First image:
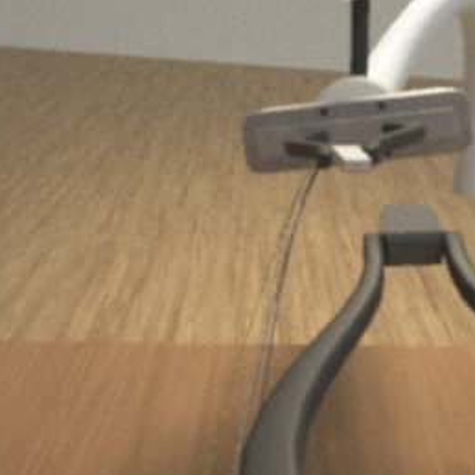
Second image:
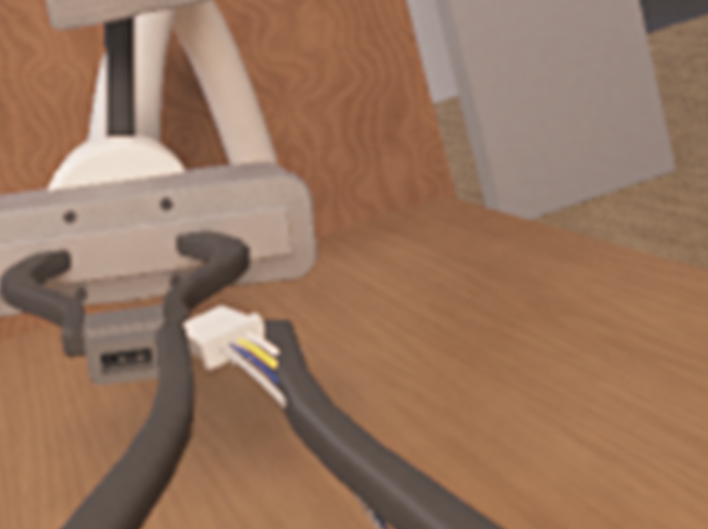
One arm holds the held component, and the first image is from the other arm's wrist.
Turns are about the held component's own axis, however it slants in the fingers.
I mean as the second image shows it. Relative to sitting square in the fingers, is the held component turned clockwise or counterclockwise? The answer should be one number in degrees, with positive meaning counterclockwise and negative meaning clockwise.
16
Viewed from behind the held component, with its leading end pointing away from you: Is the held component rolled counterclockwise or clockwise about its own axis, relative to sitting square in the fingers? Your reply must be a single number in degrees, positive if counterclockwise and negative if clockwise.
16
